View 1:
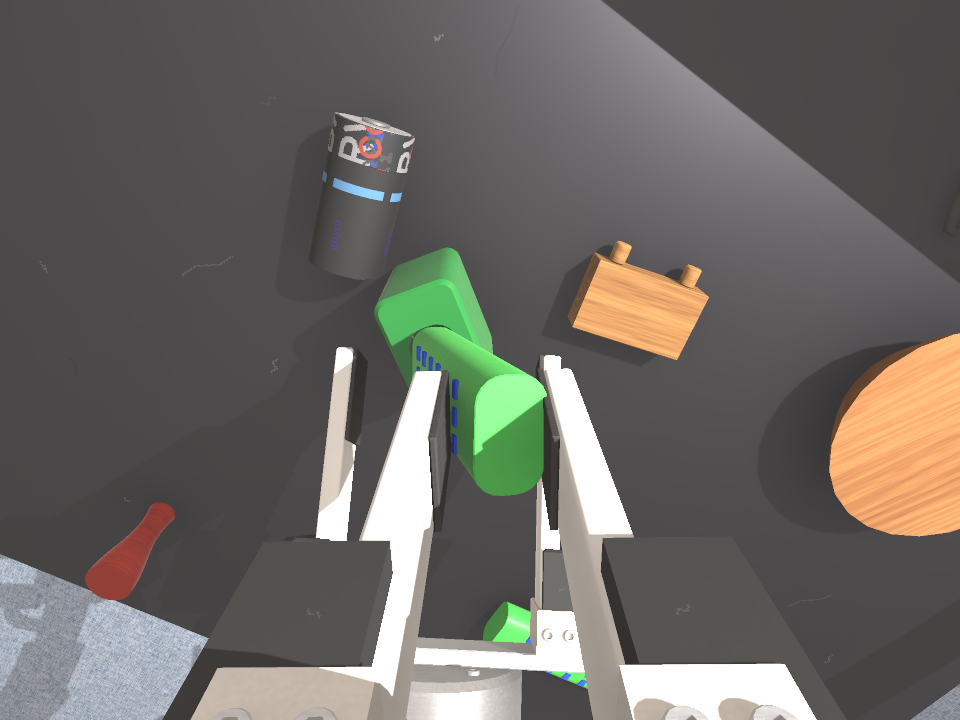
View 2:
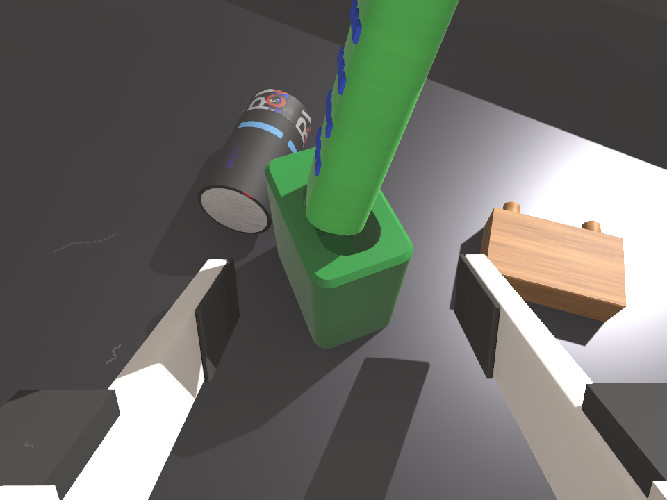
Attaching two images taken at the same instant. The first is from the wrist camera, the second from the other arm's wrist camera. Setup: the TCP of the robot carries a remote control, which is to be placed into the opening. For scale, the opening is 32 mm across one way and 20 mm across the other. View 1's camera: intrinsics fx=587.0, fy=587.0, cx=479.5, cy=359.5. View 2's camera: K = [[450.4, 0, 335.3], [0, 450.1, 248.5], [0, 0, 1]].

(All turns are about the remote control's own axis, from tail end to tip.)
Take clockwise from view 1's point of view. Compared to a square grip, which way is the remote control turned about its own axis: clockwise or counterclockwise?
Clockwise

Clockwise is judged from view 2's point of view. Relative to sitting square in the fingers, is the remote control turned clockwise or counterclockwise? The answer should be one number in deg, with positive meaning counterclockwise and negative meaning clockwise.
-2.8

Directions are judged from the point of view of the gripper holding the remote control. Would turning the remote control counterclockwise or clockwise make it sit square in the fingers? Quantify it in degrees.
Counterclockwise, 2.8°
